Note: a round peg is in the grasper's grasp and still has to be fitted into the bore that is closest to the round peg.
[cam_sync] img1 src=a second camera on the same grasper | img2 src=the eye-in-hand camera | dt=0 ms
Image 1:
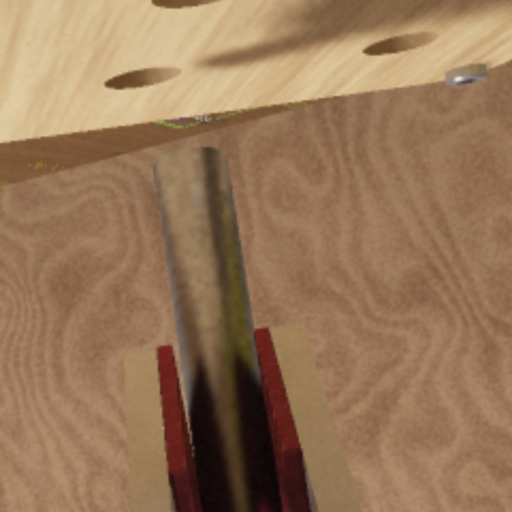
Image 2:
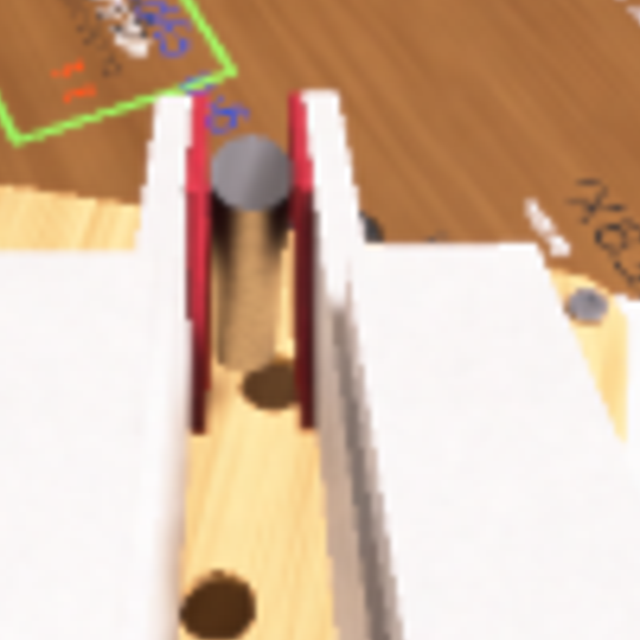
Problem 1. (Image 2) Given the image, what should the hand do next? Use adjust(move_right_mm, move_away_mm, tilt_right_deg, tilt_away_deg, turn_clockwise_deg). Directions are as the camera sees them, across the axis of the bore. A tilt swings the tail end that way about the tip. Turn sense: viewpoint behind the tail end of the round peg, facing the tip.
adjust(3.4, 1.7, -2, 16, 0)
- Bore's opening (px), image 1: (142, 78)
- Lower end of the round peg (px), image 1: (190, 164)
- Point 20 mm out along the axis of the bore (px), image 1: (175, 262)
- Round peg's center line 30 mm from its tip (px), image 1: (231, 436)
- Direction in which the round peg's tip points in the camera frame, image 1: [-0.14, -0.95, 0.28]
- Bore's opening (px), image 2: (273, 382)
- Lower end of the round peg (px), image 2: (243, 339)
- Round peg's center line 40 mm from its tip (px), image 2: (251, 178)
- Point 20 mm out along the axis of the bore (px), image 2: (272, 271)
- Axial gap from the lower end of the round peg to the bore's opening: 0.010 m
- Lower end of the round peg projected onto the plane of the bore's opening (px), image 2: (244, 394)
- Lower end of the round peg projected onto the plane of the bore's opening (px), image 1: (173, 68)
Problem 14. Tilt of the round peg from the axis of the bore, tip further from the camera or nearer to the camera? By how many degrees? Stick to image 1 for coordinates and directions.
Further, 16°
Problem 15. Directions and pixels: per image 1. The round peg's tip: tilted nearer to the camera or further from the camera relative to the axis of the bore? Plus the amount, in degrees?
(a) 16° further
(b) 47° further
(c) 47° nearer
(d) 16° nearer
a
